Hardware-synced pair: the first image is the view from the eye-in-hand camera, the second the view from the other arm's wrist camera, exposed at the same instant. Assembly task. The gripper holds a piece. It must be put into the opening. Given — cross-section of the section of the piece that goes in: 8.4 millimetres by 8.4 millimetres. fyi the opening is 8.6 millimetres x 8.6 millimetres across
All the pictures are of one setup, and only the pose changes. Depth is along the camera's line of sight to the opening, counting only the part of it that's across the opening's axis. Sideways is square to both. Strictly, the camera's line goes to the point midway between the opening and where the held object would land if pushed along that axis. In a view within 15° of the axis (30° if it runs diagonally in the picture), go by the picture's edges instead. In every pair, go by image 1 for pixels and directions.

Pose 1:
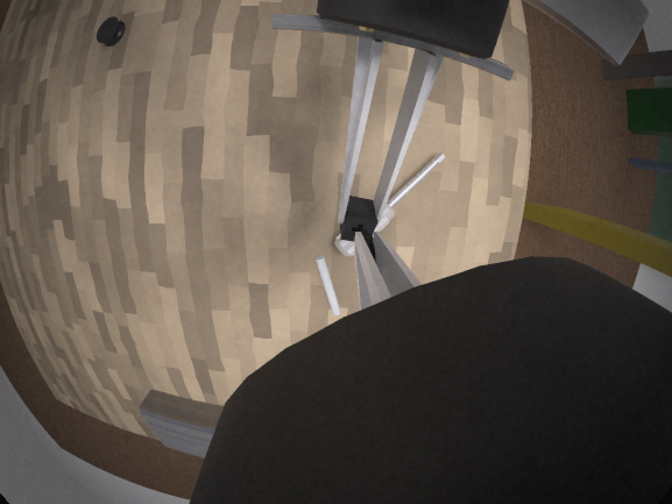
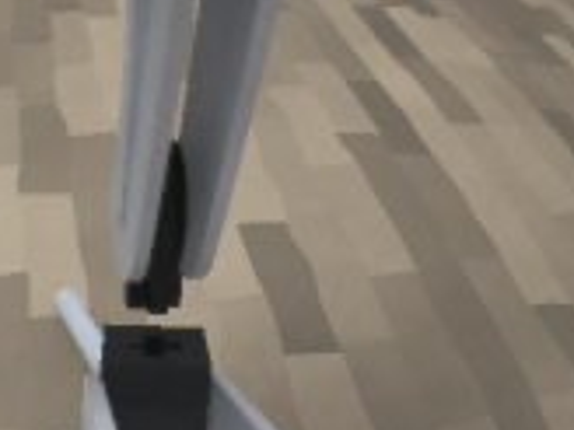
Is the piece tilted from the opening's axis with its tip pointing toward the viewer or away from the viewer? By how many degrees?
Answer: 0 degrees
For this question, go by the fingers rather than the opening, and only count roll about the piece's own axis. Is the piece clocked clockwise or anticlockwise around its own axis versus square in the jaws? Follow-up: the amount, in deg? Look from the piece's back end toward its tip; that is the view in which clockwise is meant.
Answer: 0 degrees
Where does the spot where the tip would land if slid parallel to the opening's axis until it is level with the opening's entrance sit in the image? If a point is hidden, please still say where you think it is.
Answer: [362, 226]
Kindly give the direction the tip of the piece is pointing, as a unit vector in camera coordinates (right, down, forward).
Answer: [-0.01, -0.62, 0.79]

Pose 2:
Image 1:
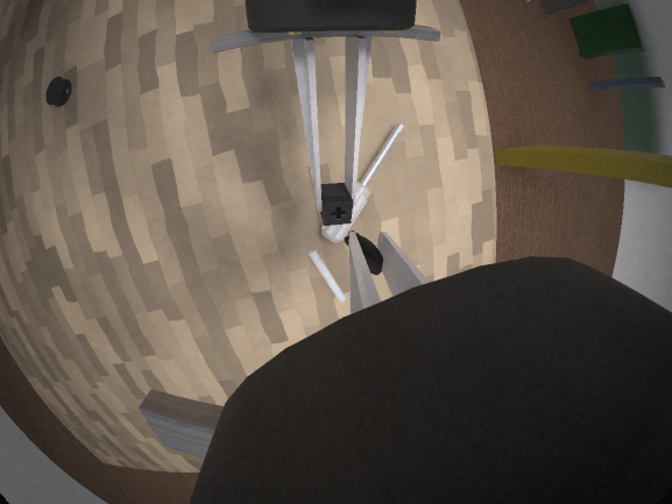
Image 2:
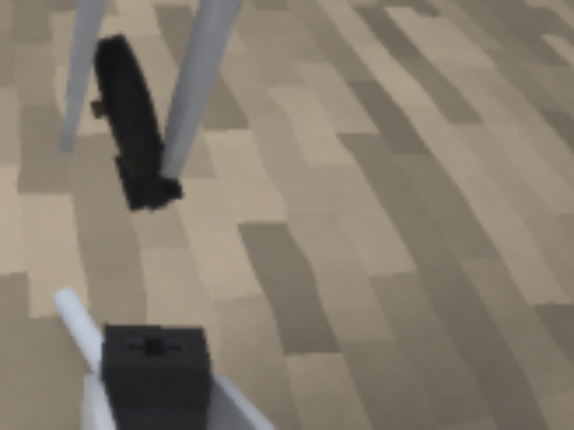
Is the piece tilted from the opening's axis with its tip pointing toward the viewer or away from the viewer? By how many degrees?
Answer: 6 degrees toward
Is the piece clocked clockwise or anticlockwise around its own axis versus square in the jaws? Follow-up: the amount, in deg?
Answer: 0 degrees
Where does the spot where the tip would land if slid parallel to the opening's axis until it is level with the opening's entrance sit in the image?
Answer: [340, 211]
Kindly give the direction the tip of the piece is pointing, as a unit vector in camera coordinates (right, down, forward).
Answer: [-0.50, -0.54, 0.68]

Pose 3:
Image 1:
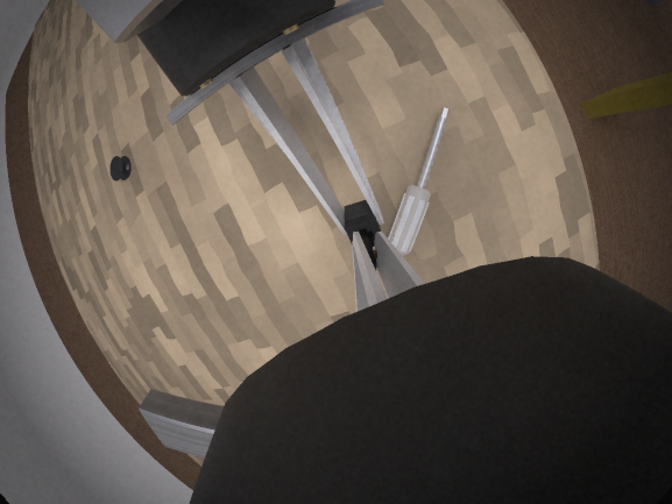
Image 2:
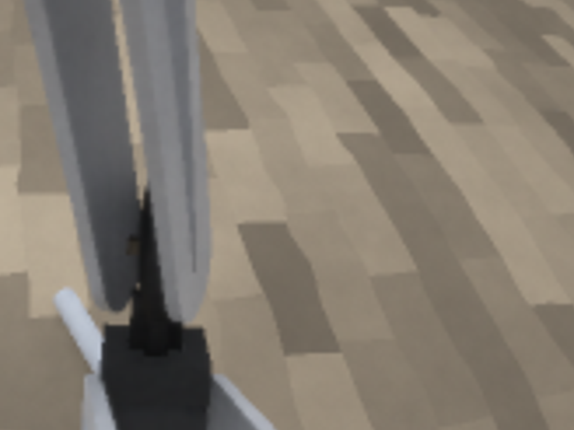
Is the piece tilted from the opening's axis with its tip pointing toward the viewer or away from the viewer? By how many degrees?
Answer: 0 degrees
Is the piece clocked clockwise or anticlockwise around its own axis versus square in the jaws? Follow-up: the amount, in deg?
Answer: 21 degrees anticlockwise
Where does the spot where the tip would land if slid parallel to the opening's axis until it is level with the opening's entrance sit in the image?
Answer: [364, 235]
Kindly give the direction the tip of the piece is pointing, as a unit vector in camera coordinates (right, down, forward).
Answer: [0.02, -0.57, 0.82]

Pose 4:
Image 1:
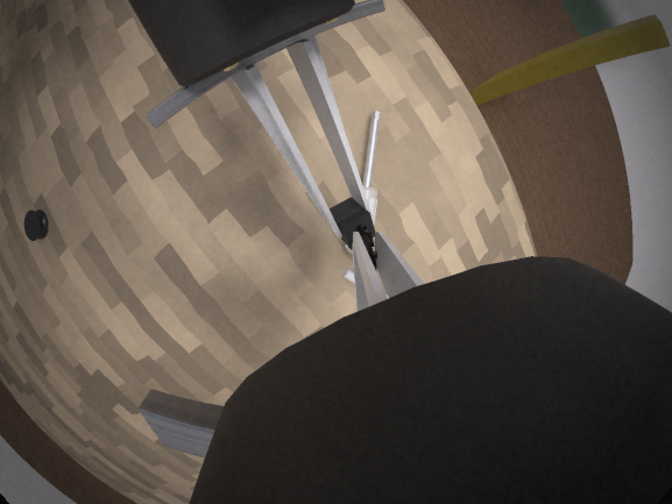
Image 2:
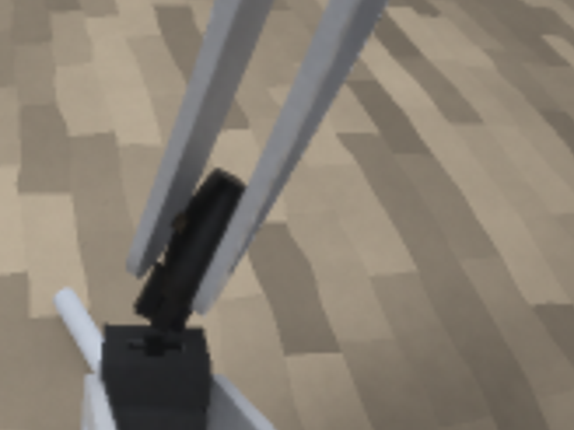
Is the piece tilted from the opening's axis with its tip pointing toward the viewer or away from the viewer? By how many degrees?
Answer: 8 degrees away
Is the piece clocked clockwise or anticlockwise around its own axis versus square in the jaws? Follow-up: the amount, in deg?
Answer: 20 degrees anticlockwise
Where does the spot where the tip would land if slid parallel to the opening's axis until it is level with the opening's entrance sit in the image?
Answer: [360, 231]
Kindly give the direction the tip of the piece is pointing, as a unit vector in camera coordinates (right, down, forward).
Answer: [-0.01, -0.62, 0.79]

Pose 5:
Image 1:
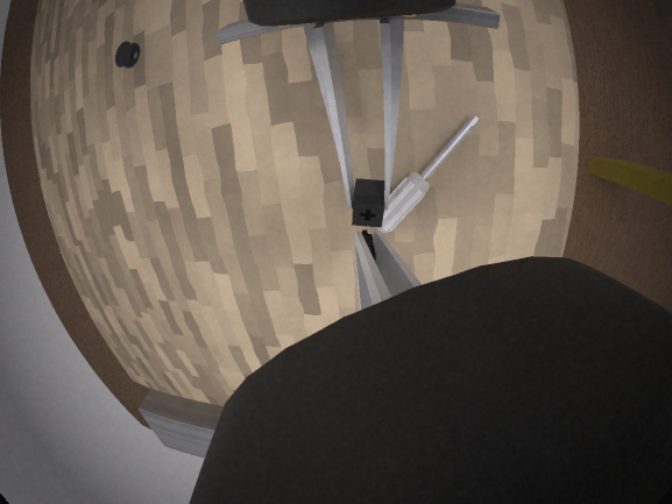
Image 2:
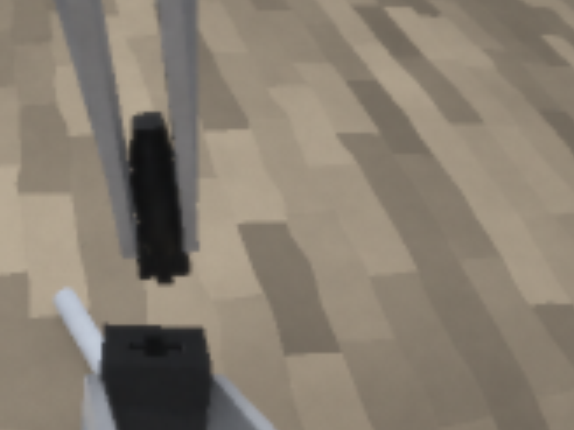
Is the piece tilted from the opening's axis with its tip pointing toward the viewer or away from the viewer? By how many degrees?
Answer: 8 degrees away
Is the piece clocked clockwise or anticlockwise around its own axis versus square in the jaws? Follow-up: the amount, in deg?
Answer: 0 degrees
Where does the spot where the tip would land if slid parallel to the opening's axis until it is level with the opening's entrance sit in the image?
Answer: [364, 221]
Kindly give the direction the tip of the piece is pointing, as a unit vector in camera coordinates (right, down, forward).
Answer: [-0.01, -0.62, 0.79]
